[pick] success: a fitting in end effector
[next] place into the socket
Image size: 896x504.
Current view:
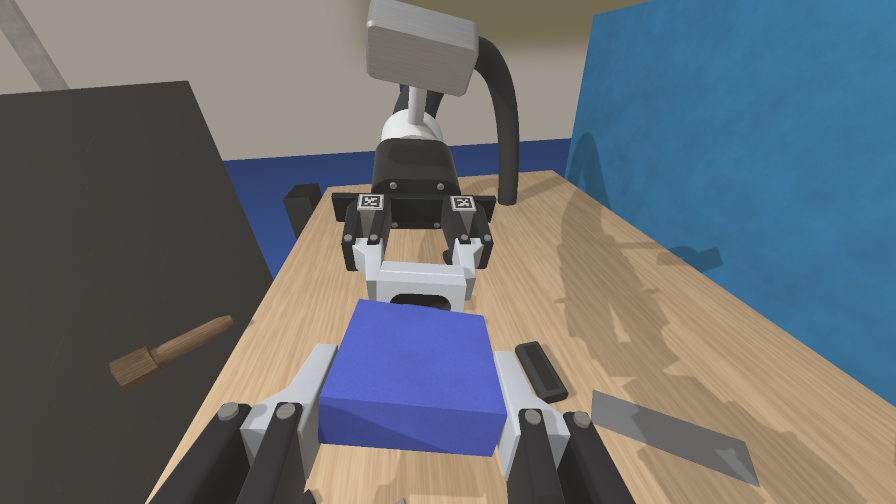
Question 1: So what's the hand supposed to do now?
Roll the fitting 6° counterclockwise, as seen from its tail end. Then push it straight in.
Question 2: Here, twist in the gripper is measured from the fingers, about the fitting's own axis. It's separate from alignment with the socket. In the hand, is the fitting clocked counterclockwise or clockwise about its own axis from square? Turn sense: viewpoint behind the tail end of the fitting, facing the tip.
Clockwise
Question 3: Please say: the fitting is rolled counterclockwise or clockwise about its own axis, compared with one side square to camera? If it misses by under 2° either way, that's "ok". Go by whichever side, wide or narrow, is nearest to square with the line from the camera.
Clockwise
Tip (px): [420, 314]
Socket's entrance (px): [420, 306]
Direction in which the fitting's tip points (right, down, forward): [-0.05, -0.41, 0.91]
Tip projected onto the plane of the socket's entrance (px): [420, 306]
